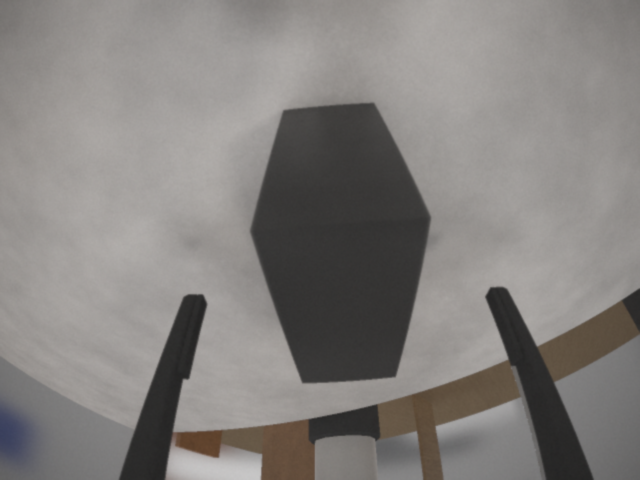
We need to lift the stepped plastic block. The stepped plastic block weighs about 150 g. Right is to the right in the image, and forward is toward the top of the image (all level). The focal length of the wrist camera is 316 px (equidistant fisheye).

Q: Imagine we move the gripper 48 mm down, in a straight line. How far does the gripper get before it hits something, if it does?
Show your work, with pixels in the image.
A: Path of the gripper's tip: (352, 298) to (343, 211)
Height above the table: 40 mm to -8 mm
After 40 mm, a finger hits the table at (453, 225).
Answer: About 40 mm

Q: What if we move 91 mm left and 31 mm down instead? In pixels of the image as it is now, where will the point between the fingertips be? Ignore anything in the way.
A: (139, 237)

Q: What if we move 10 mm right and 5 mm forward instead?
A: (385, 288)

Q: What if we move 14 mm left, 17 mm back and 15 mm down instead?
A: (311, 294)

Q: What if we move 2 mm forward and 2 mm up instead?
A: (353, 298)
